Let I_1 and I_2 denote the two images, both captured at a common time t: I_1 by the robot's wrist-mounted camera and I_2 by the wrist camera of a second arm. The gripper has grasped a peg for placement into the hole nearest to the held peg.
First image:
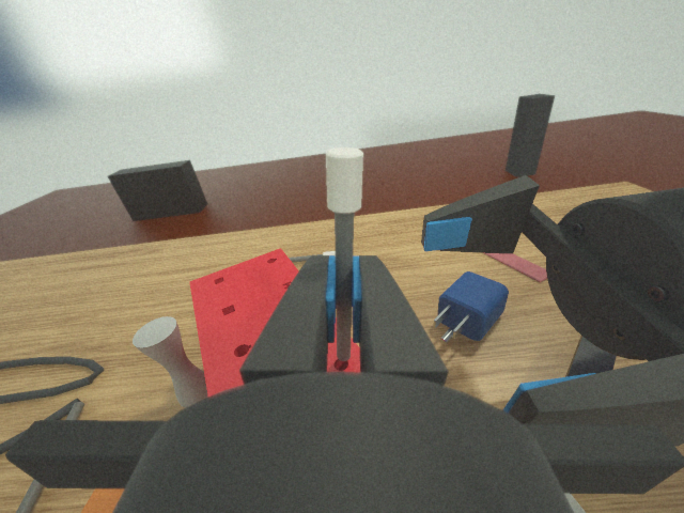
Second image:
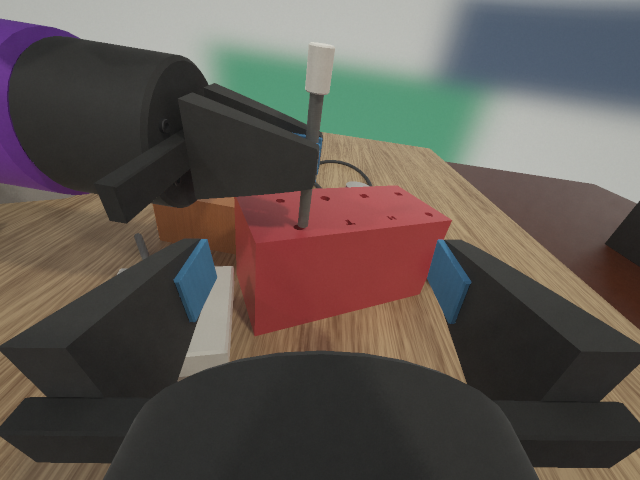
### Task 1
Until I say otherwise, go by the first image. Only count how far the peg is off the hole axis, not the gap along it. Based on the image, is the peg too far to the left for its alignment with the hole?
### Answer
No
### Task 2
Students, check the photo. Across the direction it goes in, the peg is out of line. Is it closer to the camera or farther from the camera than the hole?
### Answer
Farther
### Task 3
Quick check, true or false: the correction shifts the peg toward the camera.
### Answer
True
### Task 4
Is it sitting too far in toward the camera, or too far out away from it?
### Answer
Too far out away from it
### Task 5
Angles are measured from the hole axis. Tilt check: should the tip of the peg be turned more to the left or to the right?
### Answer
right
